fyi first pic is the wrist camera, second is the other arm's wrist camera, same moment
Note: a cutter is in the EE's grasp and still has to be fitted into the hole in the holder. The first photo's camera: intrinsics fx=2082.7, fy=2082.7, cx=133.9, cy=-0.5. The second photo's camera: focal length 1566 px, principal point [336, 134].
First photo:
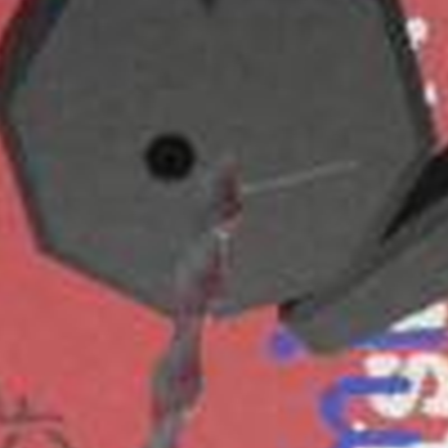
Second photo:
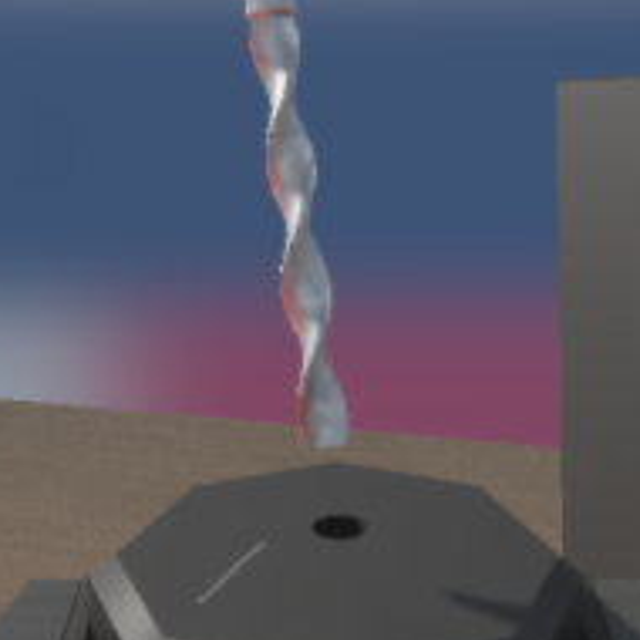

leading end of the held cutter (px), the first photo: [225, 172]
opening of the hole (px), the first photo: [170, 157]
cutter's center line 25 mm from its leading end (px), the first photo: [180, 376]
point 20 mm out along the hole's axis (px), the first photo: [175, 242]
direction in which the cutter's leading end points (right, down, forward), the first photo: [0.17, -0.55, 0.82]
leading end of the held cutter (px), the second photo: [326, 446]
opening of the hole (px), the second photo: [339, 527]
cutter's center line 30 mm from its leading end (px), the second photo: [281, 86]
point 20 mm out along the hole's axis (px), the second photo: [339, 306]
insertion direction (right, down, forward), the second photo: [0.00, 0.98, 0.22]
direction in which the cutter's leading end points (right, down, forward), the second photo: [0.13, 0.98, -0.12]
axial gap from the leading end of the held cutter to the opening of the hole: 10 mm
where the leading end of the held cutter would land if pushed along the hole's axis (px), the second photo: [326, 554]
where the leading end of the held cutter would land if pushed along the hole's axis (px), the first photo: [220, 134]

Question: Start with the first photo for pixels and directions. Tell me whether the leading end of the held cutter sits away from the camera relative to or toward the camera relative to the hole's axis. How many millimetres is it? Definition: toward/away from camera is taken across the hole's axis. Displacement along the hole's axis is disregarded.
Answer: toward, 2 mm

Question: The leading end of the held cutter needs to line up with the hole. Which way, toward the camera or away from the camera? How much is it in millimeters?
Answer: away, 2 mm

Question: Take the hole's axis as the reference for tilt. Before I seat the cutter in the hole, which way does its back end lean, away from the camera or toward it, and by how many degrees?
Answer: Away from the camera, by 17 degrees.

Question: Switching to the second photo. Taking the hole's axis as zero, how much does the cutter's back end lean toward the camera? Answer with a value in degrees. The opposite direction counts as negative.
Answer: -20

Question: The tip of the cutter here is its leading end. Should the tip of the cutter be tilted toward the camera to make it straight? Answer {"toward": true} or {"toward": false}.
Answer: {"toward": false}
